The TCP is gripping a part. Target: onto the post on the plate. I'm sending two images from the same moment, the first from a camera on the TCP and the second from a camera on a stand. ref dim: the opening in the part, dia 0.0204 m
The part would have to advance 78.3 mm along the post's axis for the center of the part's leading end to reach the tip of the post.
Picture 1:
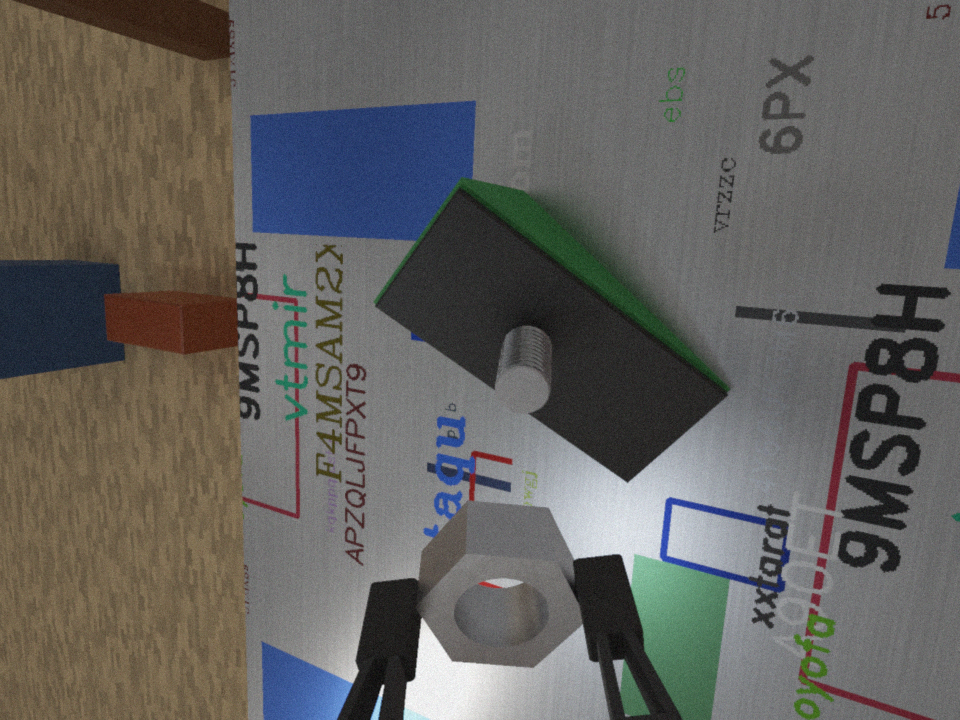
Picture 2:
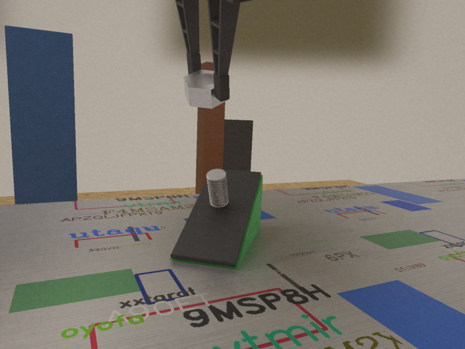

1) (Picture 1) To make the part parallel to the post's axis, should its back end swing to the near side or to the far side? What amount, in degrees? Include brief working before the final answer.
If it were straight, the part would be seen about 45° from end-on
It's seen about 44° from end-on
Its back end leans 45 - 44 = 1° to the near side, so its leading end points to the far side
Answer: 1 degree to the far side
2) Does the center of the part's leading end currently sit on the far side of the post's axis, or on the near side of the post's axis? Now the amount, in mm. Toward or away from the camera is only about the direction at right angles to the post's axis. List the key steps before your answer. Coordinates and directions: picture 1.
Picture 1: leading end at (499, 556), post at (522, 390)
Picture 2: leading end at (206, 97), post at (216, 174)
Let g be the gap along the axis, d the offset away from picture 1's camera, and s the offset to the right in picture 1
s ≈ -1.1 mm
In picture 1 it looks 39.7 mm out along the axis: 0.5 g + 0.86 d = 39.7
In picture 2 it looks 64.3 mm out along the axis: 0.81 g - 0.13 d - 0.57 s = 64.3
Solving: g = 78.7 mm, d = 0.4 mm
Answer: 0.4 mm to the far side
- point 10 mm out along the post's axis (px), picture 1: (520, 405)
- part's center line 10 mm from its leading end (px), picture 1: (500, 588)
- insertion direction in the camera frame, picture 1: [0.11, -0.46, 0.88]
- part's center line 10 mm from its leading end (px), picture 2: (205, 87)
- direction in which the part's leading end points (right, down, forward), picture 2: [0.00, 0.75, 0.66]
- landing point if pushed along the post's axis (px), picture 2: (215, 173)
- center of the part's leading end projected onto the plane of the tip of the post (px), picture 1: (518, 391)
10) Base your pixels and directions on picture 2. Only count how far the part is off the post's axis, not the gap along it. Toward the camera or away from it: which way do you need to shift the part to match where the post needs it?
Toward
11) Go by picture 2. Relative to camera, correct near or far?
Near
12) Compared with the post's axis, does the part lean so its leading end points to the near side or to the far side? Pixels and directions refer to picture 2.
far side
